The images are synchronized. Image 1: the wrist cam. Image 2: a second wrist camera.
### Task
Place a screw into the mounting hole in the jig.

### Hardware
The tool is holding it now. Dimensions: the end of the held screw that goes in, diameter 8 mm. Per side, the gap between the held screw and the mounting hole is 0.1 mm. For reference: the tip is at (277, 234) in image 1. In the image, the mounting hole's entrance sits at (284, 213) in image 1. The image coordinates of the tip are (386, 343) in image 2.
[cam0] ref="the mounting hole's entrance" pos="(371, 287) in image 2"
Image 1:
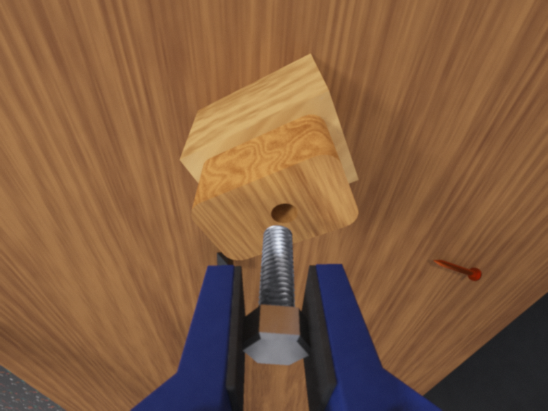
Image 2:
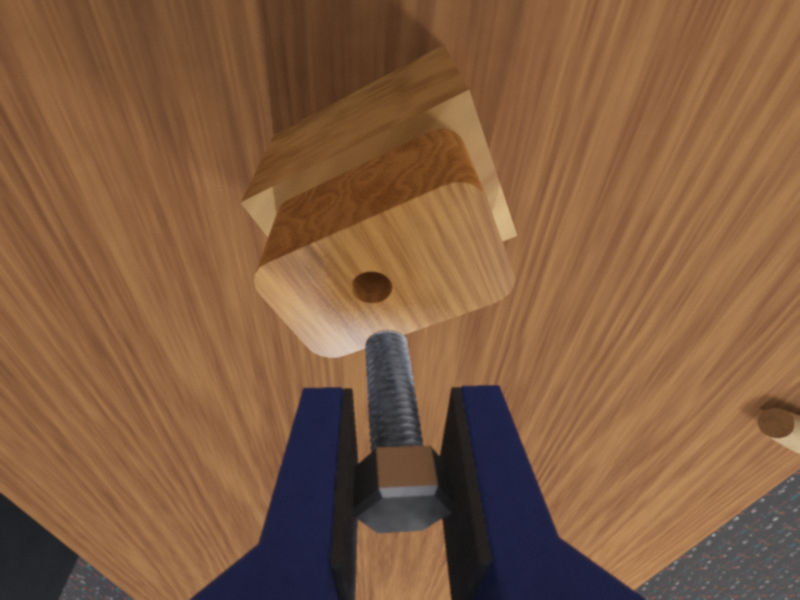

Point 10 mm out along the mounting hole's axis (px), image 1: (286, 237)
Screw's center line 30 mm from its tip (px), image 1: (275, 350)
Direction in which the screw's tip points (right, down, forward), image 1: [0.04, -0.66, 0.75]
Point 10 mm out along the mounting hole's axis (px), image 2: (371, 323)
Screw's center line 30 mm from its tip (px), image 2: (403, 512)
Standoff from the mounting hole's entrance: 0.0120 m
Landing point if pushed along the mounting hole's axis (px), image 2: (385, 300)
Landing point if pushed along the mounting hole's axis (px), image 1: (275, 205)
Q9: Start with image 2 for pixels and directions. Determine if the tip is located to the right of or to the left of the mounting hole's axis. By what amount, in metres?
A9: Right, 0.0027 m
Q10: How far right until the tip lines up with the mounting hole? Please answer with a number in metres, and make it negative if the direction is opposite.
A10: -0.0027
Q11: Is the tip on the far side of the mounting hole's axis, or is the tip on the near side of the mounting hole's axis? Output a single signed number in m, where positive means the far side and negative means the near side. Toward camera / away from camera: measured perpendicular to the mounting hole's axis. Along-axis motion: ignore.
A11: 0.0034
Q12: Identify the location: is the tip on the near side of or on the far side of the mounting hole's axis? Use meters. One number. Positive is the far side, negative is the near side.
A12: 0.0034
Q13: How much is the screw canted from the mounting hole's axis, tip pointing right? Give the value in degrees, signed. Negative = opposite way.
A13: -4
